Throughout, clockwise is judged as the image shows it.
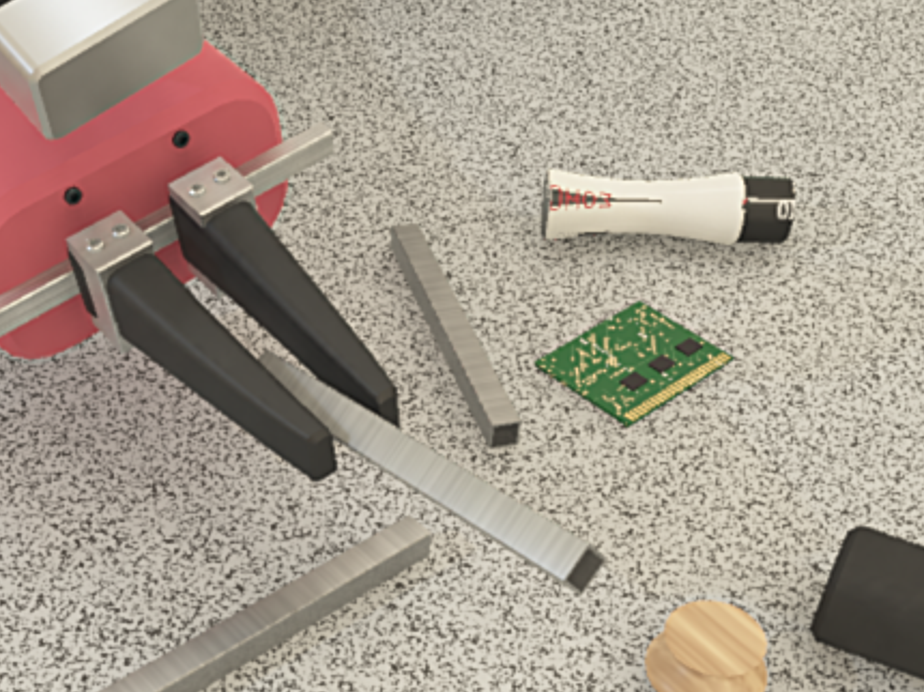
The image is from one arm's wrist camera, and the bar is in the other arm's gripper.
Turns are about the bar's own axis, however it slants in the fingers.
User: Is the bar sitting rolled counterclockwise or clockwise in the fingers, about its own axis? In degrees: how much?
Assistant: Counterclockwise, 28.8°
